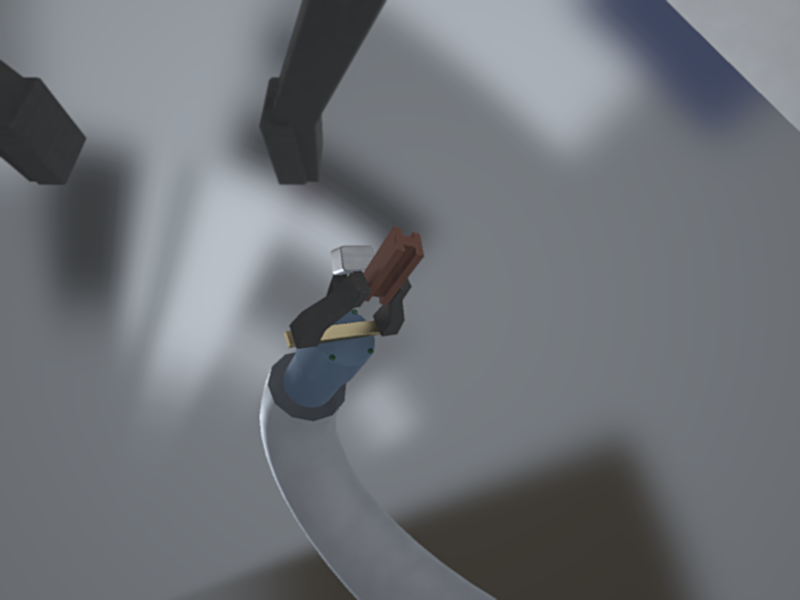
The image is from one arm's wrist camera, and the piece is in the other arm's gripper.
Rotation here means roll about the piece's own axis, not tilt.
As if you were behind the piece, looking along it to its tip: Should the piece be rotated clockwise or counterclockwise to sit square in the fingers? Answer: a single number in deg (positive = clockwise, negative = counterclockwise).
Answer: +18
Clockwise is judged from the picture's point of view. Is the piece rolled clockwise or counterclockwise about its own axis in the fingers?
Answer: clockwise
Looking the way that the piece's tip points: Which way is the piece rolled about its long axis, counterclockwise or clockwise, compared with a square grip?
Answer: counterclockwise
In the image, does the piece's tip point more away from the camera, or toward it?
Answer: toward
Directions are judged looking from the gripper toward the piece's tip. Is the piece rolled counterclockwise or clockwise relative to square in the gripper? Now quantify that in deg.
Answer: 18° counterclockwise
